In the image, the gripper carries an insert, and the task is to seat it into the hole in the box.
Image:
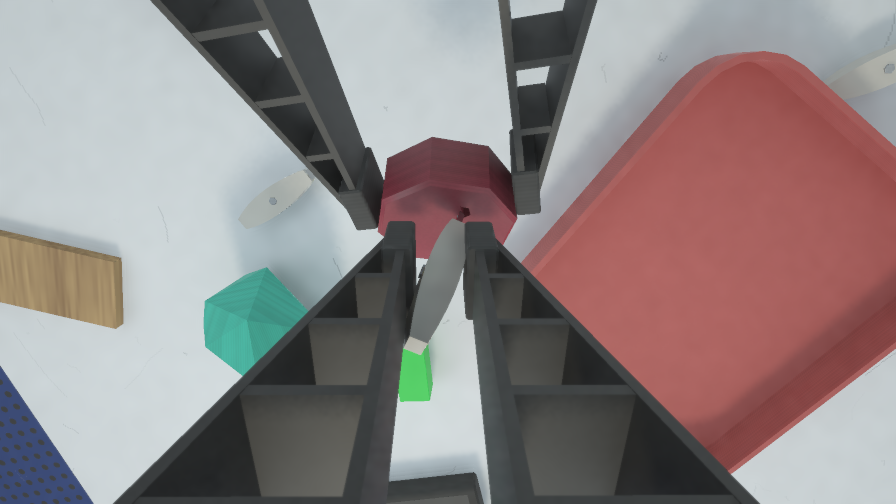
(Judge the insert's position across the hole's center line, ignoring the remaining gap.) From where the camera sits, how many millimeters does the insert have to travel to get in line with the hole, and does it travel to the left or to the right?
1.5 mm, to the right
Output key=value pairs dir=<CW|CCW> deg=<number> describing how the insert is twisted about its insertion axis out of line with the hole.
dir=CW deg=28
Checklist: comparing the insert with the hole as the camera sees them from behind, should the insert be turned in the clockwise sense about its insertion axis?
No
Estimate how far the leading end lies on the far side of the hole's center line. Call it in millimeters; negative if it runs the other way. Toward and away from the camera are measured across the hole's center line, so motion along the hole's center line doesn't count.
+0.5
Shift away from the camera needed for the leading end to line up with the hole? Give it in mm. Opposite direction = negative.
-0.5
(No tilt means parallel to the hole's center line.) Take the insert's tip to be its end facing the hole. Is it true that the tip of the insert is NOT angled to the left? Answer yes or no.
yes
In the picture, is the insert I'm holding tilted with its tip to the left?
No
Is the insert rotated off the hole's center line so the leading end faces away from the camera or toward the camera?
away
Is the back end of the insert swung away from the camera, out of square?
No
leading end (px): (460, 216)
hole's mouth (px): (465, 212)
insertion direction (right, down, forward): [0.03, -0.85, 0.53]
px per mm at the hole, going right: 3.7
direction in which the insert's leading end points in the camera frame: [0.24, -0.69, 0.68]
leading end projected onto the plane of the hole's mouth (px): (460, 213)
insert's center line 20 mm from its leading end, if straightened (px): (459, 281)
